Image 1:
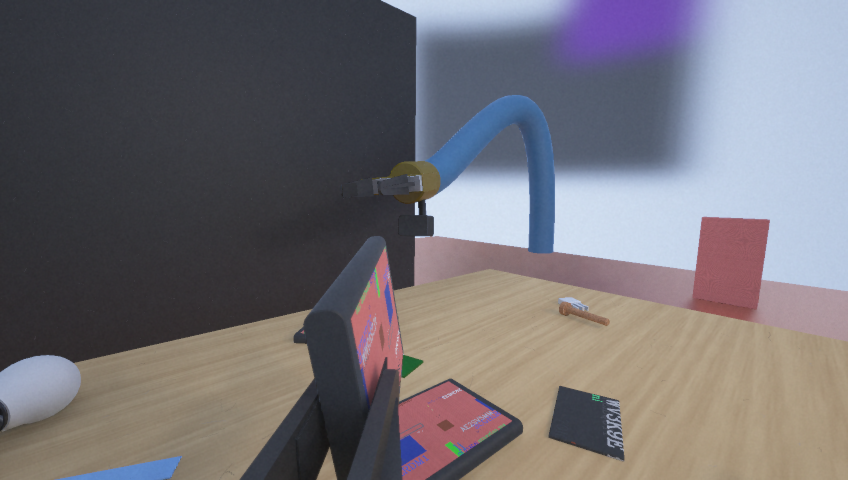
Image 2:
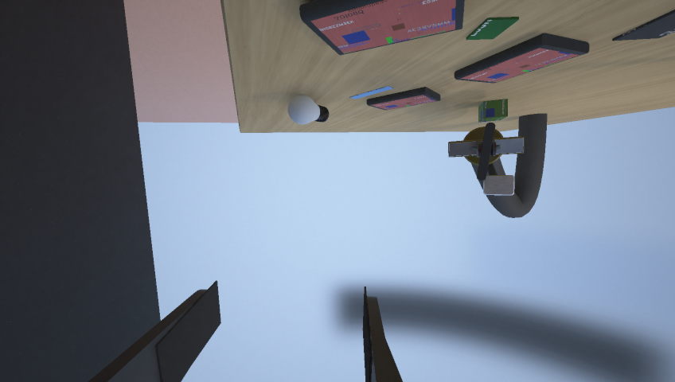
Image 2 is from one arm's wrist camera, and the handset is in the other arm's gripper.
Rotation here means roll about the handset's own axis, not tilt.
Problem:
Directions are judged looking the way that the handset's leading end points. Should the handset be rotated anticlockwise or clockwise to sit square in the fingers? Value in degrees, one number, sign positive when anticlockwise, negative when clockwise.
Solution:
-9

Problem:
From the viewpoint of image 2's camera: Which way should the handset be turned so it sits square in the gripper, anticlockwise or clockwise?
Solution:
Anticlockwise
